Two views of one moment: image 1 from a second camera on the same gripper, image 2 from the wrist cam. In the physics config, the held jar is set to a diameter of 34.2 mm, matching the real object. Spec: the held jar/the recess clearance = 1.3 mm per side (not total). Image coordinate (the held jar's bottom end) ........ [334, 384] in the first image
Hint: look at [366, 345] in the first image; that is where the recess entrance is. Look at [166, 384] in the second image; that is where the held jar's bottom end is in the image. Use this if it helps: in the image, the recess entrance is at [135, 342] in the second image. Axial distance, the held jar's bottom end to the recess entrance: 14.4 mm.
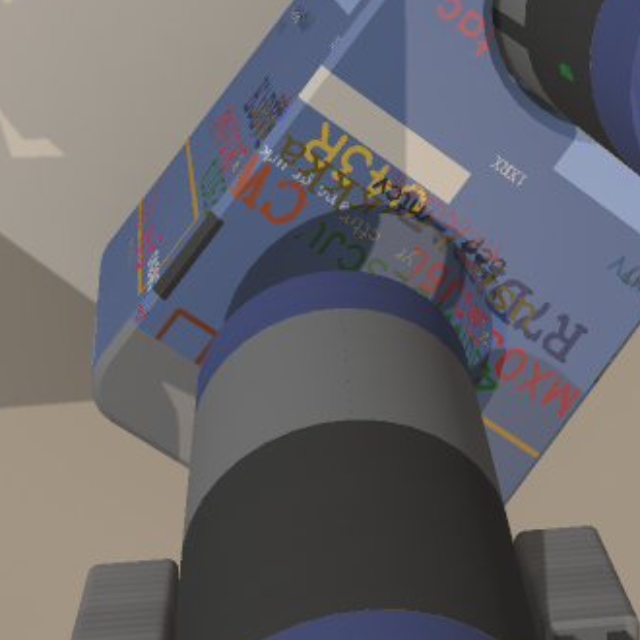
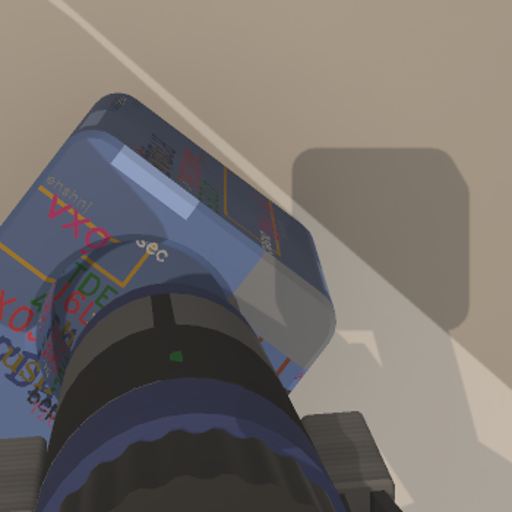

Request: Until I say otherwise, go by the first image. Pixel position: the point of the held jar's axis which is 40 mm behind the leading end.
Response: [352, 615]
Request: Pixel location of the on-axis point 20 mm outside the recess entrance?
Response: [392, 411]
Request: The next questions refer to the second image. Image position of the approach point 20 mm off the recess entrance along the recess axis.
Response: [124, 390]
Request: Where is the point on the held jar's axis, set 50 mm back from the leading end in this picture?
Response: [181, 503]
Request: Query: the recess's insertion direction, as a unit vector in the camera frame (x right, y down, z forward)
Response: [-0.02, -0.04, 1.00]
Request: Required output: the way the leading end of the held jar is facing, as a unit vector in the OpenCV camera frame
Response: [-0.12, 0.10, 0.99]
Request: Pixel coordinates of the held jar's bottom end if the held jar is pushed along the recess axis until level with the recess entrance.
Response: [170, 350]
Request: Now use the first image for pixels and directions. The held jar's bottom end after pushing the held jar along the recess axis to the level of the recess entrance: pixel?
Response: [319, 339]
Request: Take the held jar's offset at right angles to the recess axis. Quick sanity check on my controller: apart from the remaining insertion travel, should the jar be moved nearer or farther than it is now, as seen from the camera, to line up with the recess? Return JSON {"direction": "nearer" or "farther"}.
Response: {"direction": "farther"}
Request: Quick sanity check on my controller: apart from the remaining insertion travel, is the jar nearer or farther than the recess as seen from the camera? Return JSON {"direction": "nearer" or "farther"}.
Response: {"direction": "nearer"}
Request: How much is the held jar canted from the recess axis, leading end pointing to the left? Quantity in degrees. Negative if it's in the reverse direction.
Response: -7.6
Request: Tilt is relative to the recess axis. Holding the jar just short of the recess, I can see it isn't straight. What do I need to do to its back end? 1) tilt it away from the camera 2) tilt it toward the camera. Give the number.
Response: 2
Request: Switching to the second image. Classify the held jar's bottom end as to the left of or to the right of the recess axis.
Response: right
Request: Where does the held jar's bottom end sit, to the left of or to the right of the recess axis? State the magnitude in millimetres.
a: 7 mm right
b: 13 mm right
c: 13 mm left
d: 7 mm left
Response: a
